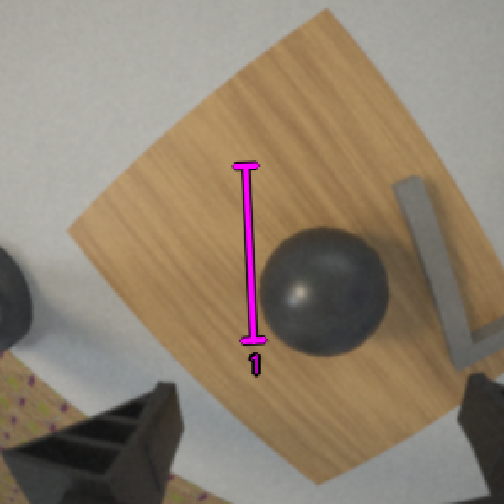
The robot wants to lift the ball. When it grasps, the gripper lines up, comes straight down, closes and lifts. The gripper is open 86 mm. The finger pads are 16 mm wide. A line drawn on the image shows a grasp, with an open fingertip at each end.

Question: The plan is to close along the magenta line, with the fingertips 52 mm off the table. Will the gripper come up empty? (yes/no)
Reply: yes
